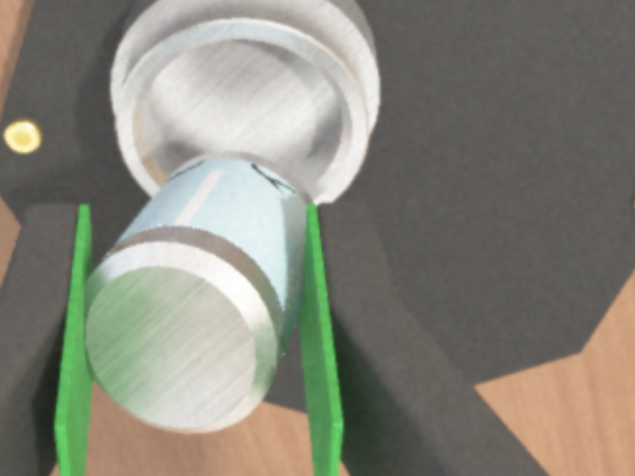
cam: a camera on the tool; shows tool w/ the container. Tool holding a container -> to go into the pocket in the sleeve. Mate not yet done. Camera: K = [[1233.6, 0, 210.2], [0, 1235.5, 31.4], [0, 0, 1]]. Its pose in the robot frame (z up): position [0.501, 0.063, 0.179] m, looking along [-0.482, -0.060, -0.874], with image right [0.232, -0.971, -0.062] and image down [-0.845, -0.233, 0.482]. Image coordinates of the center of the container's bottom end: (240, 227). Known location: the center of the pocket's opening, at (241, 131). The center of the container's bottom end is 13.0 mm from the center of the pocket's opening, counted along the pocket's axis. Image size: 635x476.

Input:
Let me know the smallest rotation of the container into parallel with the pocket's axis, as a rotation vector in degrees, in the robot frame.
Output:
[15, -10, 0]

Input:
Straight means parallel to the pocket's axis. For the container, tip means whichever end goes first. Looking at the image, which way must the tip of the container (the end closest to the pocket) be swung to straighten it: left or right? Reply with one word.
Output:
left

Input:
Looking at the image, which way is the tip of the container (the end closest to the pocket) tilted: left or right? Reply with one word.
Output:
right

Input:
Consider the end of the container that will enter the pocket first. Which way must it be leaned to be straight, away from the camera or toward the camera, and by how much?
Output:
Toward the camera, 13.0°

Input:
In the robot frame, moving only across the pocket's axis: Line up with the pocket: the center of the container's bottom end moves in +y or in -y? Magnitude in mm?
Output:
+y, 2.2 mm

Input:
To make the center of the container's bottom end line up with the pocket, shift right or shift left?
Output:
Left

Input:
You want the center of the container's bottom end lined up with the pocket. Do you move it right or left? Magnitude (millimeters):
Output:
Left, 0.8 mm

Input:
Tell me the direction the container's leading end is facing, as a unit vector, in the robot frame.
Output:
[-0.17, -0.25, -0.95]

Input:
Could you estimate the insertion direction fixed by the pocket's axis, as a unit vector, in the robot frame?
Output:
[0.00, 0.00, -1.00]

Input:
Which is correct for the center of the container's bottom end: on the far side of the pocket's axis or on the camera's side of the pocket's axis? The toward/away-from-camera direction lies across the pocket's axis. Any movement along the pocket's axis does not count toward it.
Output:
Far side

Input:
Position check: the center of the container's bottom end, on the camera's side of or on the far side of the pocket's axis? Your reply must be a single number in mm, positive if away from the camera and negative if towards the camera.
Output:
+7.5
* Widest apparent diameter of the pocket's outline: 201 px
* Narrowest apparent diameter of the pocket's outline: 168 px
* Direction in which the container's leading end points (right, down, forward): [0.26, -0.25, 0.93]
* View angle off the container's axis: 27.5 deg
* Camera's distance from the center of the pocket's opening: 18.3 cm
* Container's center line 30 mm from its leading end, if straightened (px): (230, 382)
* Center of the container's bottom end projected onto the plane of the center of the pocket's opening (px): (244, 174)
